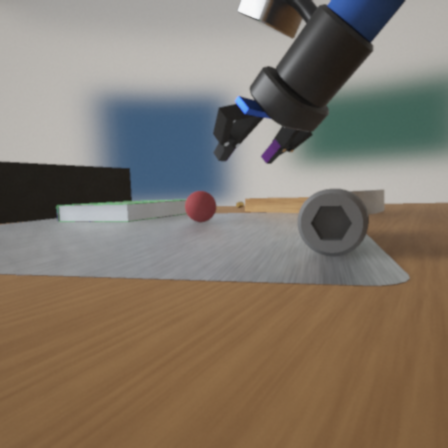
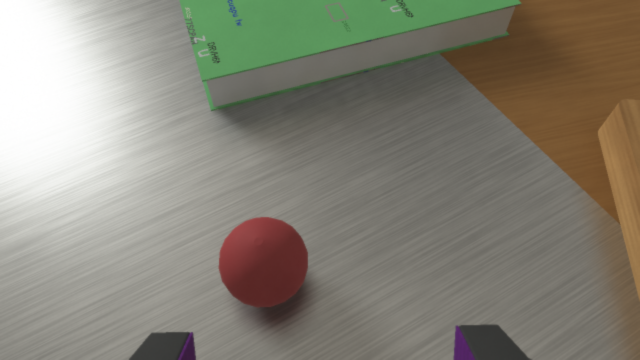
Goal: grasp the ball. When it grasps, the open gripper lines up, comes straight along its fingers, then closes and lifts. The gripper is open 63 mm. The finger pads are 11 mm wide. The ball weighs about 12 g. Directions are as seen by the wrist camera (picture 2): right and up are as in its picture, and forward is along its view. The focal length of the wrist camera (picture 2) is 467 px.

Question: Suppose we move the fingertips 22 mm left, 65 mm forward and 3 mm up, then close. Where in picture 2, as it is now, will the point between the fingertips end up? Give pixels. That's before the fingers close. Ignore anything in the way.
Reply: [264, 279]

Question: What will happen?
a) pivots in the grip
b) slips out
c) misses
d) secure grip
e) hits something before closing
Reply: d

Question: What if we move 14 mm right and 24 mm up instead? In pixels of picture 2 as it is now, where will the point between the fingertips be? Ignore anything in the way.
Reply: [383, 252]

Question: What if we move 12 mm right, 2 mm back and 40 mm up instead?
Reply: [375, 186]
